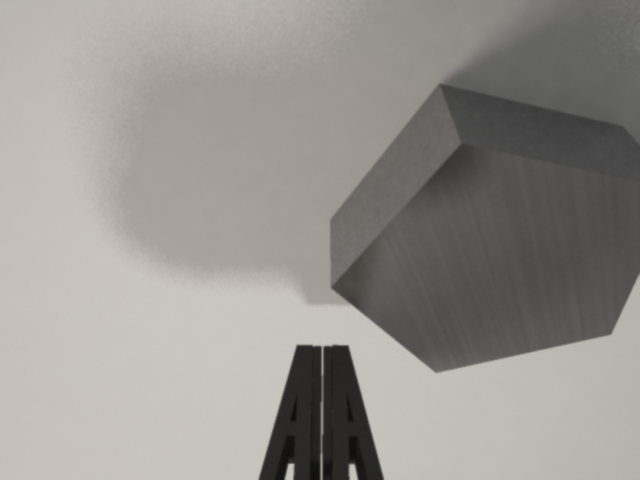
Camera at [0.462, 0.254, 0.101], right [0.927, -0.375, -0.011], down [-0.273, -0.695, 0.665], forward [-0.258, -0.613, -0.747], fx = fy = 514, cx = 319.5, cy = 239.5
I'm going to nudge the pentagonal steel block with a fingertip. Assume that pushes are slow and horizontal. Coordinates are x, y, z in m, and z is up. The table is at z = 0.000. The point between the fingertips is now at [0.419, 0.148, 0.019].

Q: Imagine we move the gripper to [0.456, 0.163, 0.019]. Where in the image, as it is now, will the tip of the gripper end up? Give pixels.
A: [446, 285]

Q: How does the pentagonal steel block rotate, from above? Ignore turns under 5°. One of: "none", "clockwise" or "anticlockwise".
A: none
